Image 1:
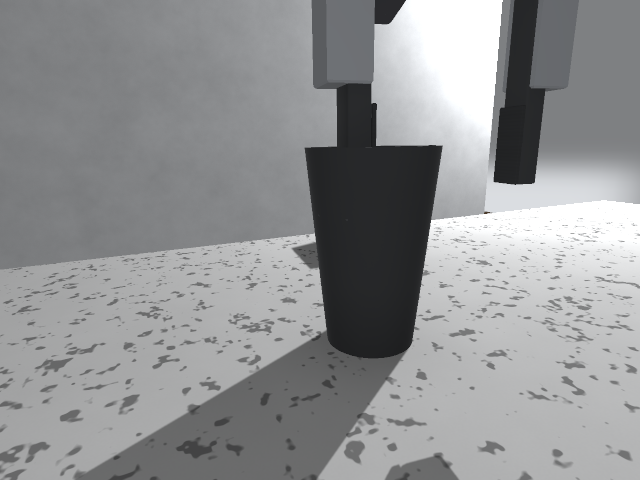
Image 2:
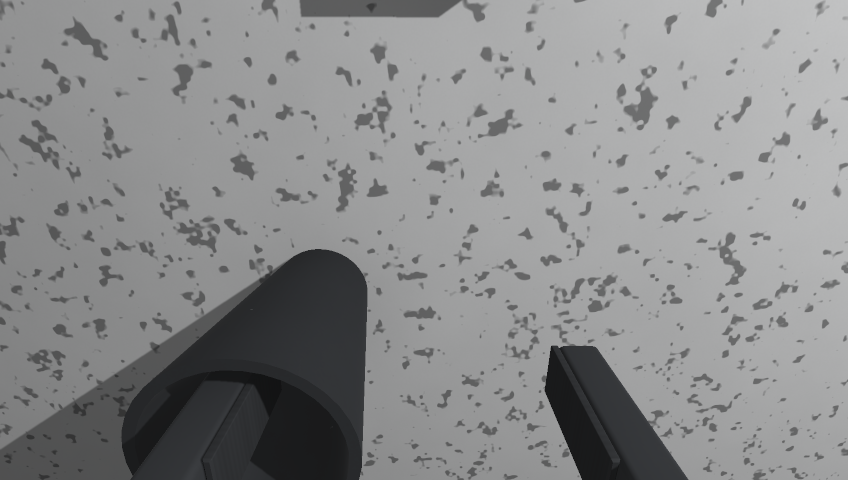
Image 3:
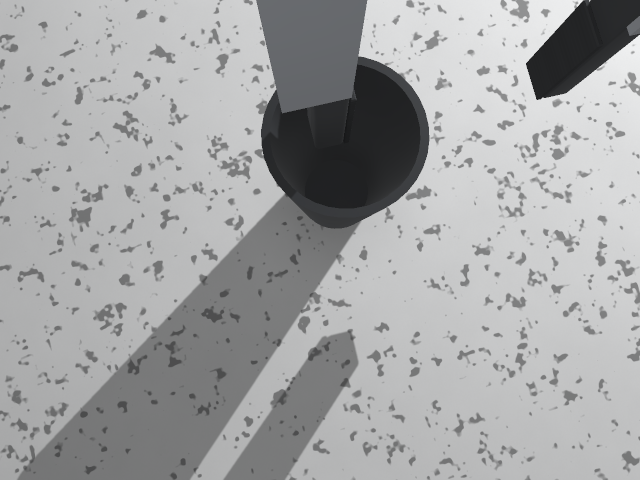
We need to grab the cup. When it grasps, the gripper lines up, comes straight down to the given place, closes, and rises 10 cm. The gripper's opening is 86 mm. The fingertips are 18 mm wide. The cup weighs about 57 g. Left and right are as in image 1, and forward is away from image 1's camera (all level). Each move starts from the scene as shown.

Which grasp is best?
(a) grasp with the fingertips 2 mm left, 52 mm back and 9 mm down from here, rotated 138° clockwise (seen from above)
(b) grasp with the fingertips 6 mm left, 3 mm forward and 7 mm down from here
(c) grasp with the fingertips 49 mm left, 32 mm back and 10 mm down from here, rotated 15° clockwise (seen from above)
(c)

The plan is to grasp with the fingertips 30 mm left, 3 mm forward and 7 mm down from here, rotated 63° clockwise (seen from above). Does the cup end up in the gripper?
No

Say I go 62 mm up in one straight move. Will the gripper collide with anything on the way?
No.
